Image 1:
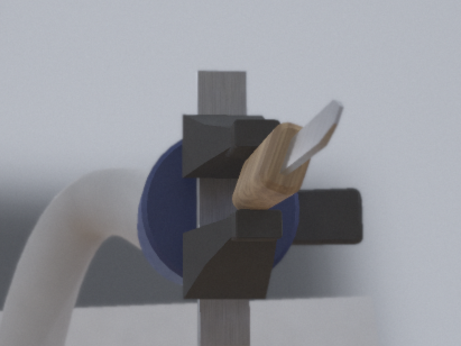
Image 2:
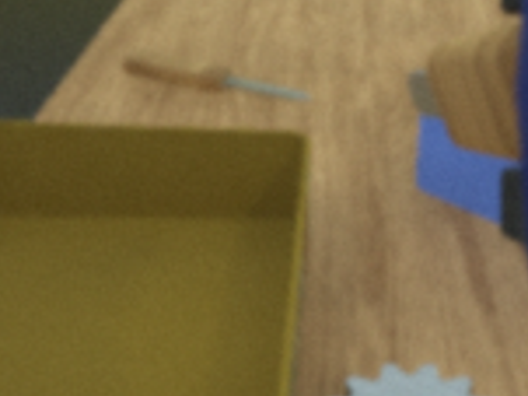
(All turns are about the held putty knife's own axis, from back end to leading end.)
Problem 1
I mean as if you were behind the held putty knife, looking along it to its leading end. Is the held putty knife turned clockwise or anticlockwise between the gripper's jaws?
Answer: Anticlockwise
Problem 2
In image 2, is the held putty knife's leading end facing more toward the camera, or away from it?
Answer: Away
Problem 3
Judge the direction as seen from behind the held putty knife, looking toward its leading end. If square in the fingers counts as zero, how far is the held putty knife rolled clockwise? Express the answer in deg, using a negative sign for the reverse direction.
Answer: -20
